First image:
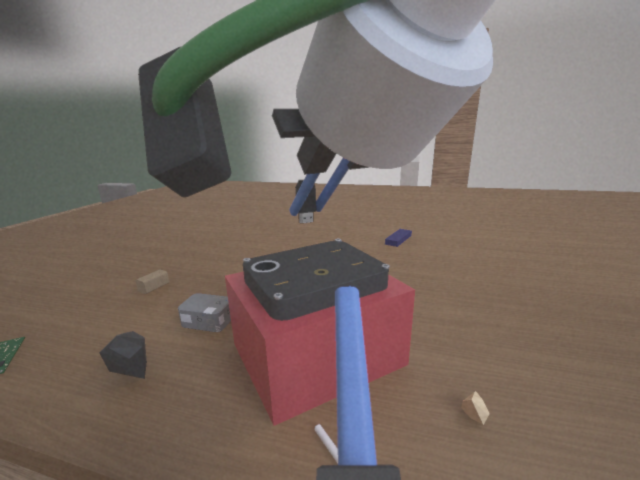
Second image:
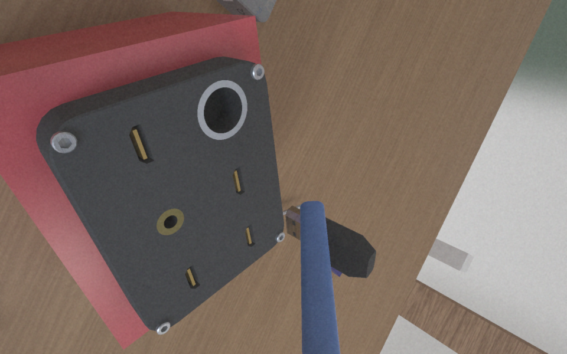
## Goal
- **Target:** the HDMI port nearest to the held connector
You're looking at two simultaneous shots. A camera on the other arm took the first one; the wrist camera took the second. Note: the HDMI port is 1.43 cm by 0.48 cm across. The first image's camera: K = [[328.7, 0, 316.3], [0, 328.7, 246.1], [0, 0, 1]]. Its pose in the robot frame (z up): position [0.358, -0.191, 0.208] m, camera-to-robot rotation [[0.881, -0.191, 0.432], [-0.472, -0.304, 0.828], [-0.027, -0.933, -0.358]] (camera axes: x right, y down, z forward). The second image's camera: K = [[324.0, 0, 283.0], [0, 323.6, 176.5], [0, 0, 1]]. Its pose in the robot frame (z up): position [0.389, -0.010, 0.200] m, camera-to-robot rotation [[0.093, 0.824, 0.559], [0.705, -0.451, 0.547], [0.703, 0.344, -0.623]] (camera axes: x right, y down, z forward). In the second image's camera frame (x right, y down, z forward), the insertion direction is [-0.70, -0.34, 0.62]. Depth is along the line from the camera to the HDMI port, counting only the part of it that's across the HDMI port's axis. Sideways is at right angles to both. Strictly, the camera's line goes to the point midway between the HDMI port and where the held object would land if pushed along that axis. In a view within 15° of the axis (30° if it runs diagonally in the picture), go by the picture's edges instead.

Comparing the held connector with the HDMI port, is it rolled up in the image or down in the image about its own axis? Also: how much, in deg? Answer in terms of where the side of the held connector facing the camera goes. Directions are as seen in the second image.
0°
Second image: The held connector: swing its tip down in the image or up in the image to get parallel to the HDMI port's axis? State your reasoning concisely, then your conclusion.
Tip at (289, 221)
30 mm back along its center line: (354, 255)
If it were straight, that would be at (350, 257)
The difference has a component of 3.8 px up in the image
At about 2.84 px/mm, that's 3.8 / 2.84 = 1.3 mm
Its rear end leans asin(1.3 / 30) = 2° that way, so its tip points down in the image
Answer: up
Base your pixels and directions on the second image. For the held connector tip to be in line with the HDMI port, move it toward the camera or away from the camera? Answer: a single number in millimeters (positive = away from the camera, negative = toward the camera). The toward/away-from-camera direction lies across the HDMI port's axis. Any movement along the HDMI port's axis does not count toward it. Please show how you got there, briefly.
The second image: tip at (289, 221), HDMI port at (238, 182)
The first image: tip at (306, 222), HDMI port at (302, 257)
Let g be the gap along the axis, d the offset away from the second image's camera, and s the offset downward in the second image
s ≈ 3.5 mm
In the second image it looks 25.7 mm out along the axis: 0.71 g + 0.71 d - 0.01 s = 25.7
In the first image it looks 30.4 mm out along the axis: 0.92 g + 0.34 d - 0.18 s = 30.4
Solving: g = 32.3 mm, d = 4.0 mm
Answer: -4.0
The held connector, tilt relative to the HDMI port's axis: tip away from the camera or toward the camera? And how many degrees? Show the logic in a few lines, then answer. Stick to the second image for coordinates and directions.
If it were straight, the held connector would be seen about 56° from end-on
It's seen about 61° from end-on
Its rear end leans 61 - 56 = 5° away from the camera, so its tip points toward the camera
Answer: toward, 5°
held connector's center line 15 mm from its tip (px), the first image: (306, 205)
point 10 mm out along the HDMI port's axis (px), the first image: (302, 247)
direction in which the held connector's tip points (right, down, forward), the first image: [0.03, 0.97, 0.26]
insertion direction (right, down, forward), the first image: [0.03, 0.93, 0.36]
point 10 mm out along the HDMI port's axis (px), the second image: (252, 190)
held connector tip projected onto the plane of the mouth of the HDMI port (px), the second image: (240, 191)
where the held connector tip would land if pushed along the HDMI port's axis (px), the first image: (308, 256)
